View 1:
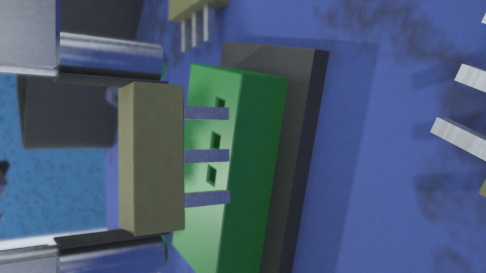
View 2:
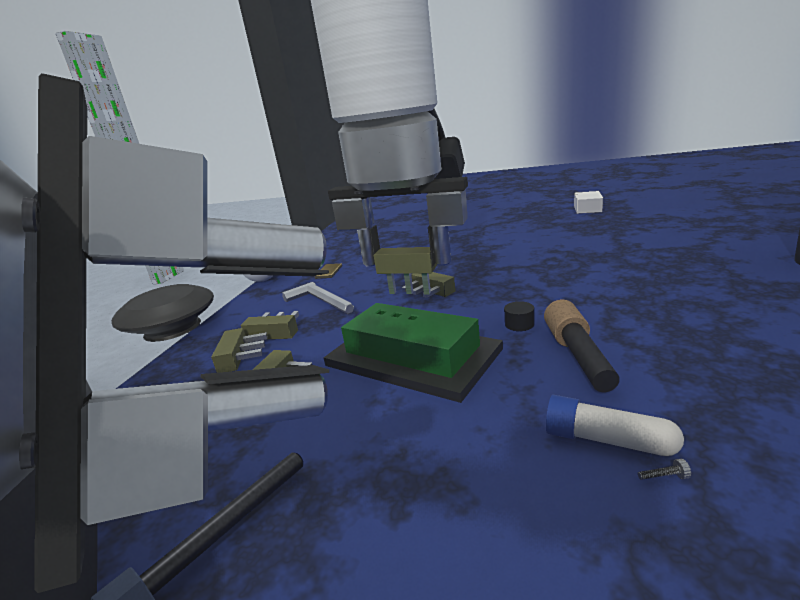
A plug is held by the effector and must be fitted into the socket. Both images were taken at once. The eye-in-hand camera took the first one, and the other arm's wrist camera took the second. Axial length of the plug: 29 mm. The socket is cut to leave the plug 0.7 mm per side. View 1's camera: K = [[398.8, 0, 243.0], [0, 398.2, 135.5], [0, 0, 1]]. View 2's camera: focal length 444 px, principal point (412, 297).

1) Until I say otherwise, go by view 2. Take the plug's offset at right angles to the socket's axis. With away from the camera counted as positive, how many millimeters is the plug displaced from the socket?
15.7 mm
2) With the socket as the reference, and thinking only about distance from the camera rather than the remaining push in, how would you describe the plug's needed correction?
Closer to the camera
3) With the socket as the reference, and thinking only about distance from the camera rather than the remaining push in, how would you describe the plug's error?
Further from the camera than the target
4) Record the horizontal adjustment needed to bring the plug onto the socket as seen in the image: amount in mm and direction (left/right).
10.6 mm left
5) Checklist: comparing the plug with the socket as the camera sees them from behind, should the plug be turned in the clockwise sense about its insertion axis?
Yes
